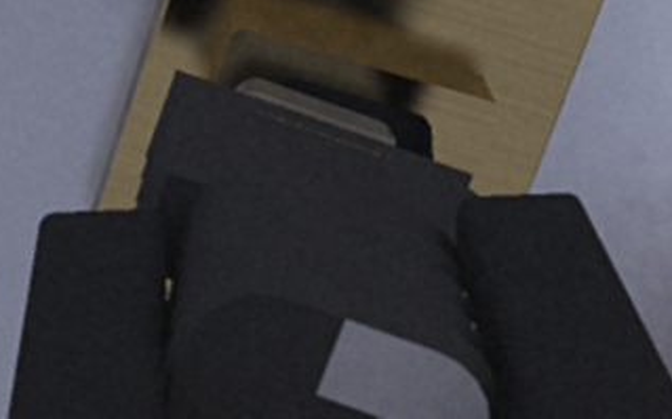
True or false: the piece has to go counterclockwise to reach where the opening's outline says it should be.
True.
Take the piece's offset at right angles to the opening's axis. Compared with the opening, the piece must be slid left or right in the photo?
Right
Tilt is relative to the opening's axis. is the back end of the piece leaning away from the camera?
no
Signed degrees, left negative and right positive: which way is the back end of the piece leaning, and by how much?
-2.4°
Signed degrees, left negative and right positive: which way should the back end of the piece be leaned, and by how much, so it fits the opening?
+2.4°
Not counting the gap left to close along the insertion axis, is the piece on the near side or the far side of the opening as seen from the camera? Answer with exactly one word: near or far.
near
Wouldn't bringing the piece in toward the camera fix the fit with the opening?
No
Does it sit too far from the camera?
No.
